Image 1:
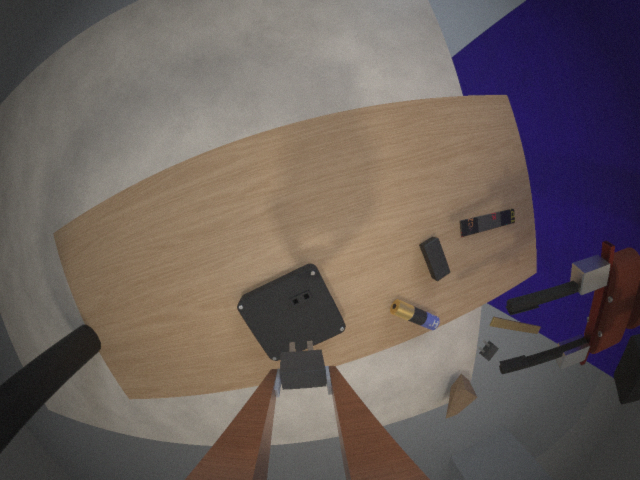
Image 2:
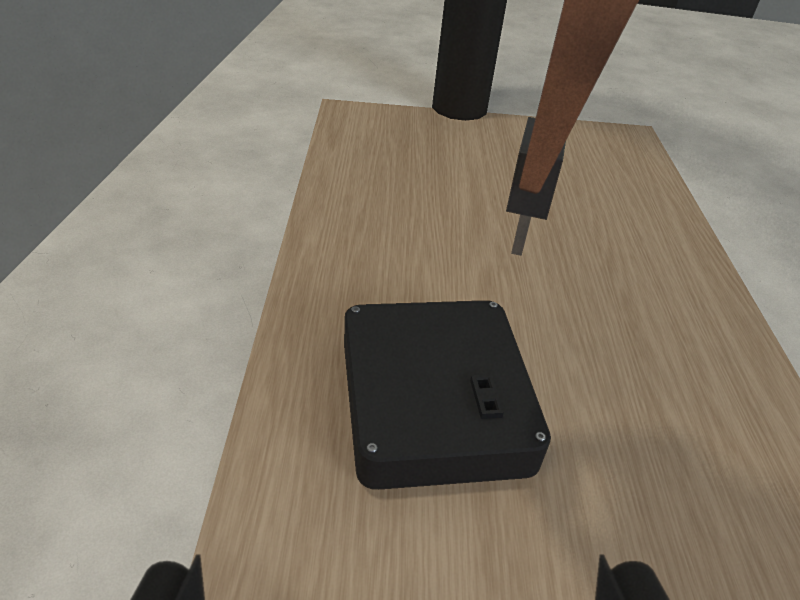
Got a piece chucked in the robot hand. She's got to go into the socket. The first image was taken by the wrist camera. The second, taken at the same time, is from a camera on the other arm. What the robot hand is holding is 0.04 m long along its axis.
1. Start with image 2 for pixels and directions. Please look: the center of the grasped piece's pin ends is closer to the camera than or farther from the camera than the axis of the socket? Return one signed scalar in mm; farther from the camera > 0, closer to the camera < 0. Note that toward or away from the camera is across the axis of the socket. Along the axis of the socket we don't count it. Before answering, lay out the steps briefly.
Image 2: leading end at [519, 241], socket at [487, 393]
Image 1: leading end at [301, 343], socket at [300, 299]
Let g be the gap along the axis, d the offset away from image 2's camera, and s the offset to the right in image 2
s ≈ -2.2 mm
In image 2 it looks 53.6 mm out along the axis: 0.67 g + 0.75 d = 53.6
In image 1 it looks -2.5 mm across the axis (right is positive): -1.0 d + 0.02 s = -2.5
Solving: g = 77.3 mm, d = 2.5 mm
Answer: 2.5

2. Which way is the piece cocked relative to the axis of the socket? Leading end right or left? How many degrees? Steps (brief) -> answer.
Leading end at [519, 241]
10 mm back along its center line: [524, 218]
If it were straight, that would be at [524, 218]
The difference has a component of 0.0 px left
At about 2.99 px/mm, that's 0.0 / 2.99 = 0.0 mm
Its tail end leans asin(0.0 / 10) = 0° that way
Answer: 0 deg

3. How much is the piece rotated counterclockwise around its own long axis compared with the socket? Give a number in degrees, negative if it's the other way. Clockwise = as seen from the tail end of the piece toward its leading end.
-23

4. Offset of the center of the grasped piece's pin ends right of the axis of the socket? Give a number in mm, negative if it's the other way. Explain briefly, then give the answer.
Leading end at [519, 241], socket at [487, 393]
Gap along the axis ≈ 77.8 mm
Pushed straight in, it lands at [483, 387]
Its miss has a component of 5.3 px left
Scale that way ≈ 2.37 px/mm
Offset = 5.3 / 2.37 = 2.2 mm
Answer: -2.2
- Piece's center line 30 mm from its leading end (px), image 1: [302, 369]
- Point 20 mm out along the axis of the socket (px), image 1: [301, 307]
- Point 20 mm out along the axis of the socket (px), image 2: [495, 361]
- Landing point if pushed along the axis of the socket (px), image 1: [298, 301]

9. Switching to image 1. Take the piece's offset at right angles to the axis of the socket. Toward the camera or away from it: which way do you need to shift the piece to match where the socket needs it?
Toward

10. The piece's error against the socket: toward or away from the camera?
Away
